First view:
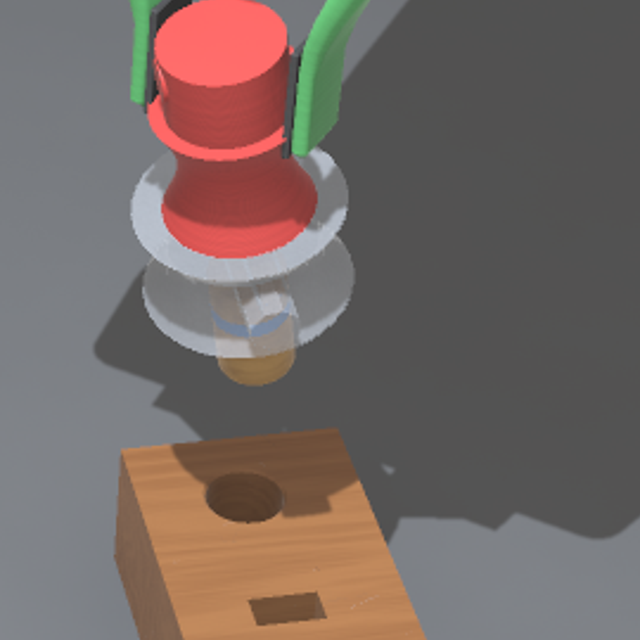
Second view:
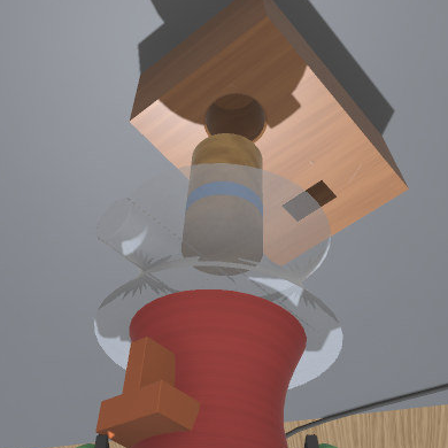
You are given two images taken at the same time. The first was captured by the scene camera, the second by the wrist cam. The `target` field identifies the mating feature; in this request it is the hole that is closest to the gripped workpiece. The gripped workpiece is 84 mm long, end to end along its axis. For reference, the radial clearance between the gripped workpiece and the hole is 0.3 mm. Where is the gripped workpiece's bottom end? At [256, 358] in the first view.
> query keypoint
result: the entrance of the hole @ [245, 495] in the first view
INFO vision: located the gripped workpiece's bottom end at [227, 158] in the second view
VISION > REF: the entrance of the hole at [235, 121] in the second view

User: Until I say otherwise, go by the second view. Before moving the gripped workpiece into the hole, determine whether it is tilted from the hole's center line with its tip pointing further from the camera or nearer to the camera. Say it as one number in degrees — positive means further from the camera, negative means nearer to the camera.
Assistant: -12
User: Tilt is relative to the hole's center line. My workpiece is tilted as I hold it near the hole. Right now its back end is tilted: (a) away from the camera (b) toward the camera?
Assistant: a
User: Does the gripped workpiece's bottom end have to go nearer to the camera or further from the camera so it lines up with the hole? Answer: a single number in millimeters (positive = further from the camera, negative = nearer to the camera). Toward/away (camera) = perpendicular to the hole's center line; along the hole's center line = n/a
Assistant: 7.3
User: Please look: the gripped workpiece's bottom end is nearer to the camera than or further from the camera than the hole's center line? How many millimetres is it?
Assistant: nearer, 7.3 mm
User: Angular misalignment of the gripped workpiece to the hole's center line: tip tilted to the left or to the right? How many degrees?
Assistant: right, 5°
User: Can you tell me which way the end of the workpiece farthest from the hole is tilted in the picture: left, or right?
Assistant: Left
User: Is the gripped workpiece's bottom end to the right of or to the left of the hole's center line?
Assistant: left
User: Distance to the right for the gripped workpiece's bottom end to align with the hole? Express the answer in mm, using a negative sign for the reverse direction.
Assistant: 2.6
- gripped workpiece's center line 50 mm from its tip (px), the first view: [236, 177]
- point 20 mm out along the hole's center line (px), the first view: [252, 419]
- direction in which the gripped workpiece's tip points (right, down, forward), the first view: [0.13, 0.65, 0.74]
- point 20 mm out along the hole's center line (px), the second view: [239, 161]
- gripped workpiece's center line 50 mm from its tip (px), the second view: [214, 379]
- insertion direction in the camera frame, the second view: [0.00, -0.47, 0.88]
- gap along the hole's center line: 29.6 mm
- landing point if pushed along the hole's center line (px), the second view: [223, 98]
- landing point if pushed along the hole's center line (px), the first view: [245, 471]
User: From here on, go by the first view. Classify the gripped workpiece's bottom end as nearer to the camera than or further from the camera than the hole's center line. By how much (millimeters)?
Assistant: further, 7.8 mm
